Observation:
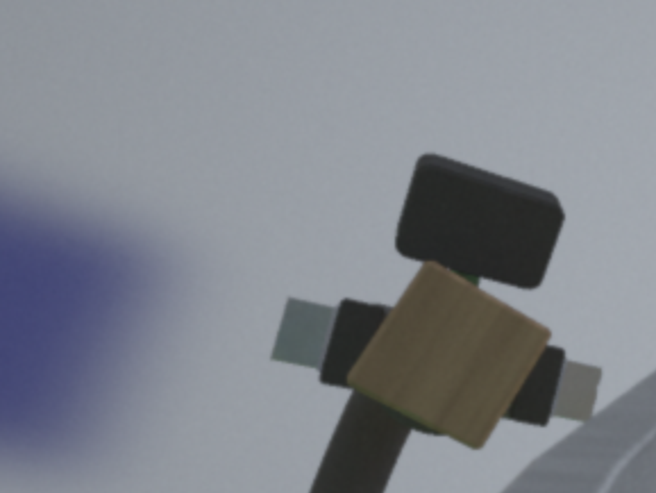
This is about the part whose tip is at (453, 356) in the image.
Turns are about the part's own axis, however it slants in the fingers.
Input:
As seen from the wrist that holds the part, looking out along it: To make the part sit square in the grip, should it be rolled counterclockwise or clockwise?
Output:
Clockwise
